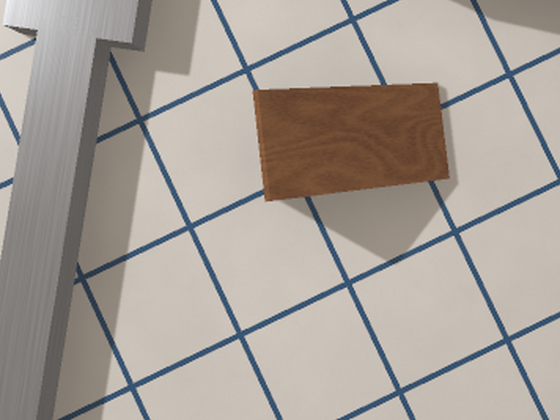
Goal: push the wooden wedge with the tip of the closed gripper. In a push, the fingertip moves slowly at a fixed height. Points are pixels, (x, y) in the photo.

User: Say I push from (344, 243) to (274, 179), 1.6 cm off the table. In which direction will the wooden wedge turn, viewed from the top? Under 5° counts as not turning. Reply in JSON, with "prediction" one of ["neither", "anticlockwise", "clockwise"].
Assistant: {"prediction": "clockwise"}
